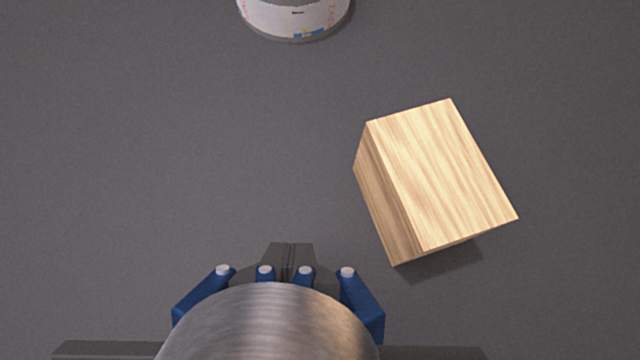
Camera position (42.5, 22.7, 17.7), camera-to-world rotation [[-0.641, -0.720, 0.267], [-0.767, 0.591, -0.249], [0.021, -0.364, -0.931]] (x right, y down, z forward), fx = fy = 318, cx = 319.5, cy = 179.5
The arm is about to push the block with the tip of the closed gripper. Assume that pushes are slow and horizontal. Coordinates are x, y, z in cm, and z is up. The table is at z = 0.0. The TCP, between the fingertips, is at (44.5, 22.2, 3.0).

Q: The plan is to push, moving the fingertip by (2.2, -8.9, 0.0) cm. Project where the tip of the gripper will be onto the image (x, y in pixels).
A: (396, 119)

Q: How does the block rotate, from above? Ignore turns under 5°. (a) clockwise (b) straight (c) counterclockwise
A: a

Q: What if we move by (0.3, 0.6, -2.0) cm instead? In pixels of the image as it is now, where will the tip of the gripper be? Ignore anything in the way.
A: (280, 267)

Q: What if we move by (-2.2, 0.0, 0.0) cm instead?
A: (322, 299)
